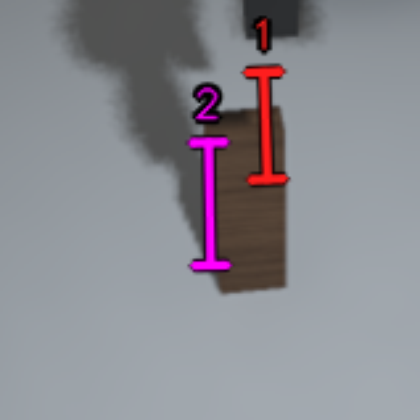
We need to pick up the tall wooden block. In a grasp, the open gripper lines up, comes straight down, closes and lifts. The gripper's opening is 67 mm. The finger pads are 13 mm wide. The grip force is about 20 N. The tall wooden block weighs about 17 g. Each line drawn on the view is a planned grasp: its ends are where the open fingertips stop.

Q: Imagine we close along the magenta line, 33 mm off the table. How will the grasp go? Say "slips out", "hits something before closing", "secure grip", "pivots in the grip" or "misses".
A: secure grip
